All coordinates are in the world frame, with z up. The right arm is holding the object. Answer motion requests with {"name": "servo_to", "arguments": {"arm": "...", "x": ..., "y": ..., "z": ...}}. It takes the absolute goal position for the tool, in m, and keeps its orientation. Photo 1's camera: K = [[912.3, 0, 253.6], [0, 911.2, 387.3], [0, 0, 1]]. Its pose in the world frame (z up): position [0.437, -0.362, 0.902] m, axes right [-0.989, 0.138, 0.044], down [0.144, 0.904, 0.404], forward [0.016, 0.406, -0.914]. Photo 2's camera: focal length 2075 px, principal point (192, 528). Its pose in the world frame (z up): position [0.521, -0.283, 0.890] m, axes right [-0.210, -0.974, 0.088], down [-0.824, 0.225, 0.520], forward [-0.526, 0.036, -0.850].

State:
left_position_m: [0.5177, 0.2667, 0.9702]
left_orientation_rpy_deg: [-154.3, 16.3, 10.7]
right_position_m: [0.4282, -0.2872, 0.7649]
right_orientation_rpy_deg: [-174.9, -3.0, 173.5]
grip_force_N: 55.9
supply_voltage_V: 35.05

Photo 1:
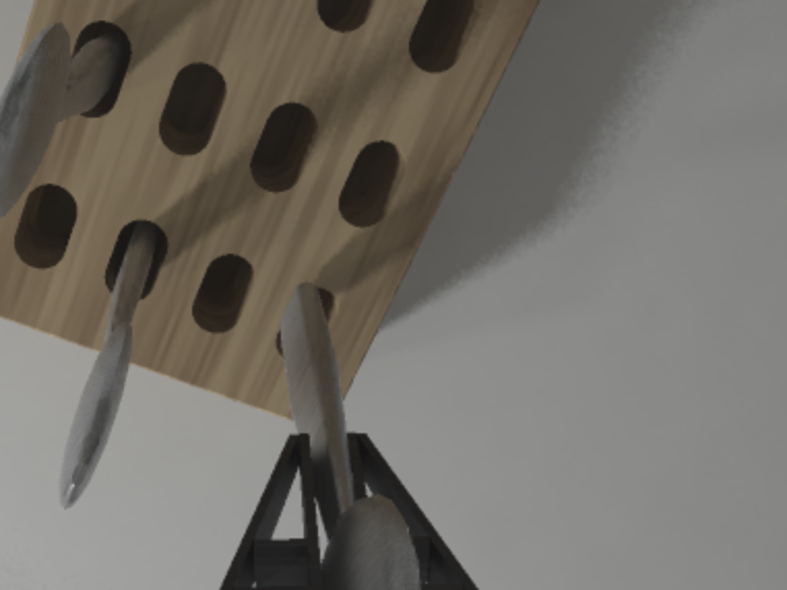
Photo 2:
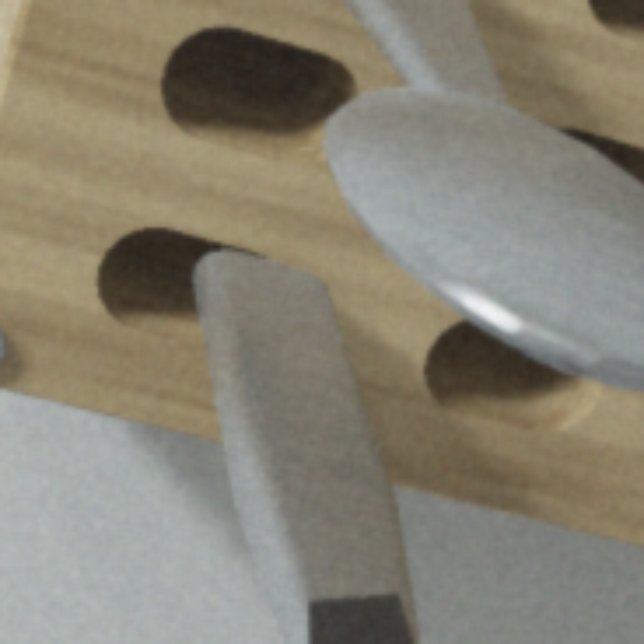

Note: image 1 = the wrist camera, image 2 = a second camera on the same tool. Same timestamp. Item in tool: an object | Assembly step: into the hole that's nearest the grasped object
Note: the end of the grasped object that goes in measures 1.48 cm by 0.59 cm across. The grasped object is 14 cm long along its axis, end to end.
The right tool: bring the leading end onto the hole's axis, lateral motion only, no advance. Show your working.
Now at [0.4282, -0.2872, 0.7649]
Move by [-0.0018, 0.0071, 0.0000]
x: 0.4282 - 0.0018 = 0.4264
y: -0.2872 + 0.0071 = -0.2801
z: 0.7649 + 0.0000 = 0.7649
Answer: {"name": "servo_to", "arguments": {"arm": "right", "x": 0.4264, "y": -0.2801, "z": 0.7649}}
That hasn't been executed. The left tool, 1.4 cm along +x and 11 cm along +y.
{"name": "servo_to", "arguments": {"arm": "left", "x": 0.5317, "y": 0.3767, "z": 0.9702}}
